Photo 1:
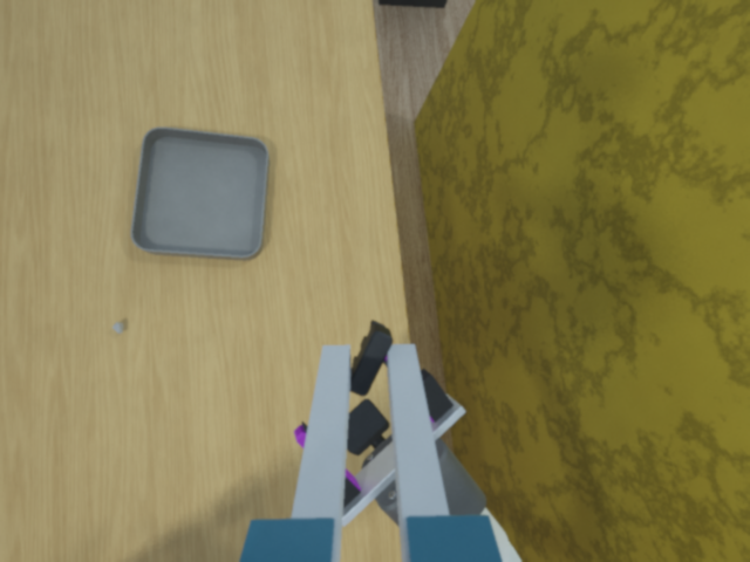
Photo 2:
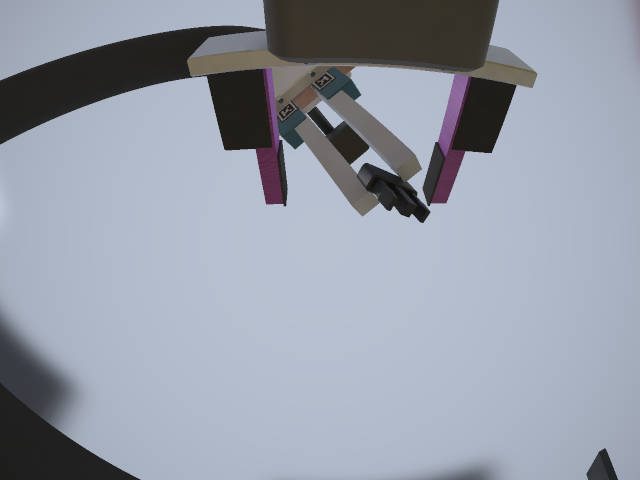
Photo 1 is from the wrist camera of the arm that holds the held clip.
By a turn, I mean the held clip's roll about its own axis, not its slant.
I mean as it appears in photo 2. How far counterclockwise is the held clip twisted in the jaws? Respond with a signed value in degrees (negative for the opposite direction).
25
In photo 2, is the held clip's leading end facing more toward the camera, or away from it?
Toward
